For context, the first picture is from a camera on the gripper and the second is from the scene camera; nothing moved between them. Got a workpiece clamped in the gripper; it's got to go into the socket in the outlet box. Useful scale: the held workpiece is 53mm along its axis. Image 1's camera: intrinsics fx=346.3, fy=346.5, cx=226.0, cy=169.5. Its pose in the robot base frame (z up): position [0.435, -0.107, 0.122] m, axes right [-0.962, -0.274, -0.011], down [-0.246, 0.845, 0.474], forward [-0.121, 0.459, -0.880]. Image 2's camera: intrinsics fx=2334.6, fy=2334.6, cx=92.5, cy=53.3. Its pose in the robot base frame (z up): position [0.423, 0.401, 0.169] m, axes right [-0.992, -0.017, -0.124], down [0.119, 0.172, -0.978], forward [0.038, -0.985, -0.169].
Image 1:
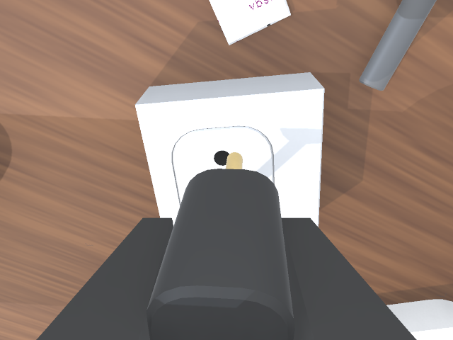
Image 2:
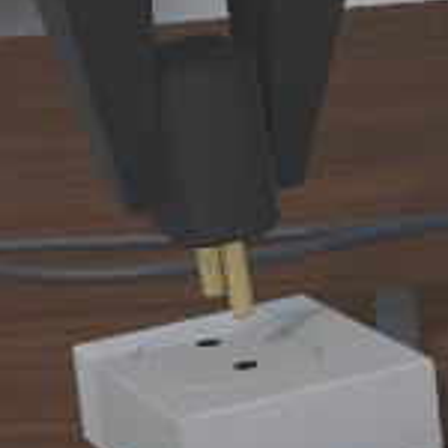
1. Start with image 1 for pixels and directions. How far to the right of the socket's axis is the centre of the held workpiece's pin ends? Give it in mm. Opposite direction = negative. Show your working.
Tip at (234, 187), socket at (225, 184)
Gap along the axis ≈ 8.6 mm
Pushed straight in, it lands at (234, 173)
Its miss has a component of 9.0 px right
Scale that way ≈ 3.16 px/mm
Offset = 9.0 / 3.16 = 2.8 mm
=> +2.8

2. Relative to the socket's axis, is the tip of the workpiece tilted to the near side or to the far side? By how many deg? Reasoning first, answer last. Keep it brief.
Tip at (234, 187)
30 mm back along its center line: (228, 260)
If it were straight, that would be at (235, 260)
The difference has a component of 0.6 px to the far side
At about 3.51 px/mm, that's 0.6 / 3.51 = 0.2 mm
Its tail end leans asin(0.2 / 30) = 0° that way
=> 0°

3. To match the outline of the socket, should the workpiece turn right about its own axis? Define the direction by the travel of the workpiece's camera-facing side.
No

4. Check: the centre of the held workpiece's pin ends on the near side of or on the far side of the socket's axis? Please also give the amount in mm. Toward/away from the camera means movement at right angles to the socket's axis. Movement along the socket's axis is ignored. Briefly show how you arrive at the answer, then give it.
Image 1: tip at (234, 187), socket at (225, 184)
Image 2: tip at (229, 305), socket at (227, 354)
Let g be the gap along the axis, d the offset away from image 1's camera, and s the offset to the right in image 1
s ≈ 2.9 mm
In image 1 it looks 0.8 mm out along the axis: 0.51 g + 0.86 d - 0.02 s = 0.8
In image 2 it looks 9.6 mm out along the axis: 0.95 g - 0.29 d + 0.08 s = 9.6
Solving: g = 8.6 mm, d = -4.1 mm
=> Near side, 4.1 mm

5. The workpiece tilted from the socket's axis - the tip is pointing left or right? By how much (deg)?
Right, 3°

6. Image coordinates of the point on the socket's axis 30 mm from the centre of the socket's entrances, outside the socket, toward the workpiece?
(223, 247)

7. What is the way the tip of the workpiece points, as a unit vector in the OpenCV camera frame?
[0.07, -0.48, 0.88]

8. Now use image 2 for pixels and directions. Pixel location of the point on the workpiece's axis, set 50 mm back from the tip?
(188, 67)

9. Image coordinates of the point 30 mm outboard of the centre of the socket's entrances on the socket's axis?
(209, 210)

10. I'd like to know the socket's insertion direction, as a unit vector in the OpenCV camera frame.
[0.12, 0.98, 0.17]

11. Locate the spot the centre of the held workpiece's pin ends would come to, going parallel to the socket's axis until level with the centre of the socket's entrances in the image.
(233, 346)

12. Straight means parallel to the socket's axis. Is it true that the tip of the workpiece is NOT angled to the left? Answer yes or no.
yes

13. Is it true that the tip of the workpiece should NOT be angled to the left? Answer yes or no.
no

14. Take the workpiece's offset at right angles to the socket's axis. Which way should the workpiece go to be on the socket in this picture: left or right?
left

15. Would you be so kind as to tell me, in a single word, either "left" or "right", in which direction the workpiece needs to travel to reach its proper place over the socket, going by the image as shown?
left
